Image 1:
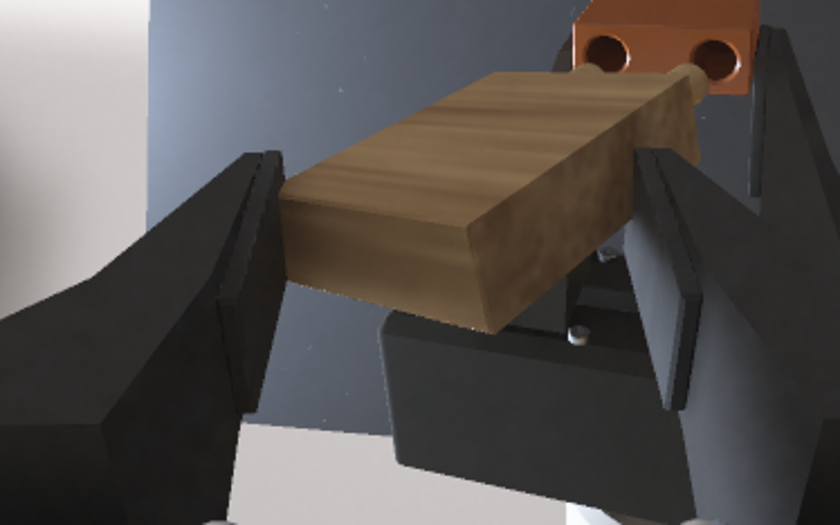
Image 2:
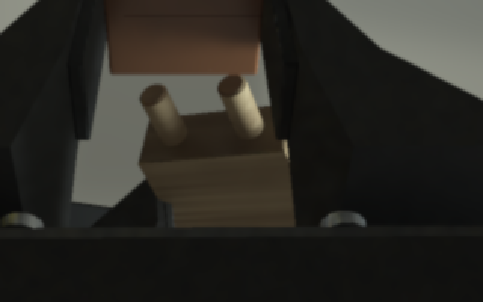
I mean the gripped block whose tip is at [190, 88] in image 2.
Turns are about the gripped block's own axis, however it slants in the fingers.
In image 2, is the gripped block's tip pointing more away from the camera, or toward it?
toward
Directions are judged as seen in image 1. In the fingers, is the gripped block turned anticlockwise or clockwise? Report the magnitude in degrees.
anticlockwise, 14°
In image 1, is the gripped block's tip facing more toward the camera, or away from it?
away
